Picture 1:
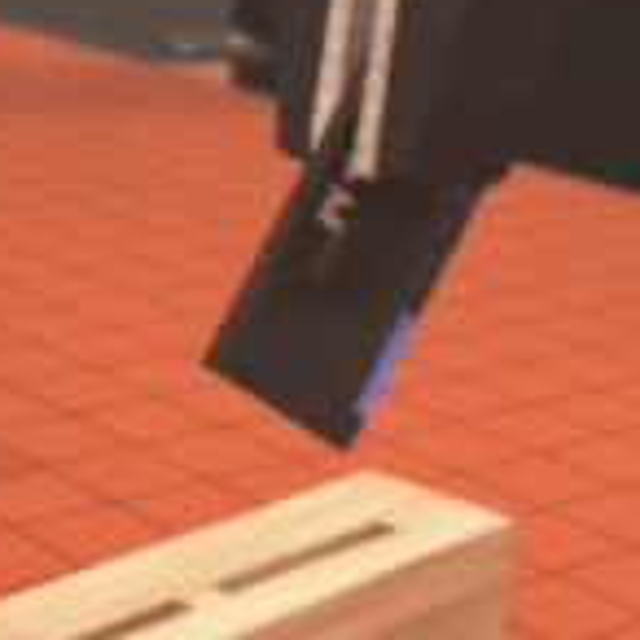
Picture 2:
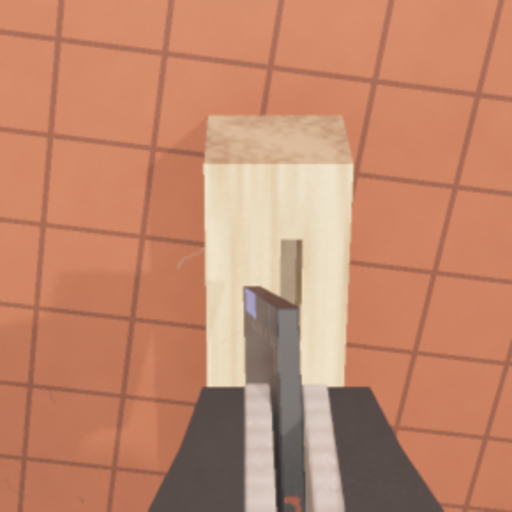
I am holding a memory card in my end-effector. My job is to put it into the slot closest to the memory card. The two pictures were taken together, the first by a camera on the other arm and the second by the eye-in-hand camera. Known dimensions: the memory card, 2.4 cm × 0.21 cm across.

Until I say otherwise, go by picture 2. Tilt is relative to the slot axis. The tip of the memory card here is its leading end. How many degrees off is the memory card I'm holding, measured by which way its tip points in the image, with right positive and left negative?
-6.7°

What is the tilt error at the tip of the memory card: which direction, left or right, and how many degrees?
Left, 6.7°

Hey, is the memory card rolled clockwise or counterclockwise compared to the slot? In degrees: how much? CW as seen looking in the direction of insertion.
0.0°

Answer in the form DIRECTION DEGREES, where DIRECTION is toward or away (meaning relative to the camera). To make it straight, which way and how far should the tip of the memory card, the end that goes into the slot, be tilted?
toward 31.3

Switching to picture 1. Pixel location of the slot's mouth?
(308, 556)

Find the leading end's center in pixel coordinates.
(276, 411)

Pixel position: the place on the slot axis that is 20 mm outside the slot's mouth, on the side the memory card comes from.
(323, 351)

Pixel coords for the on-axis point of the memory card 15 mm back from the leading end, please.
(352, 268)

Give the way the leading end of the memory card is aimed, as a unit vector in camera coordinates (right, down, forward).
[-0.46, 0.89, -0.02]

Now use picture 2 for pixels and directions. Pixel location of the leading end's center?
(254, 390)

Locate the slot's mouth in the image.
(290, 320)

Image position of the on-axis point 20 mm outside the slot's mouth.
(298, 433)

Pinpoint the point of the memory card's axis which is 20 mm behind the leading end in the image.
(275, 424)

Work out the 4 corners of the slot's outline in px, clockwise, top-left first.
(280, 239), (303, 239), (299, 397), (278, 397)

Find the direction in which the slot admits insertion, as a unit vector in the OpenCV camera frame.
[0.00, -0.34, 0.94]

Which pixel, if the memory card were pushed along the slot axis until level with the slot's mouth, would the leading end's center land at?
(253, 321)

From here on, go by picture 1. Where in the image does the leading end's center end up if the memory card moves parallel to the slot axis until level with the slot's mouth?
(268, 541)
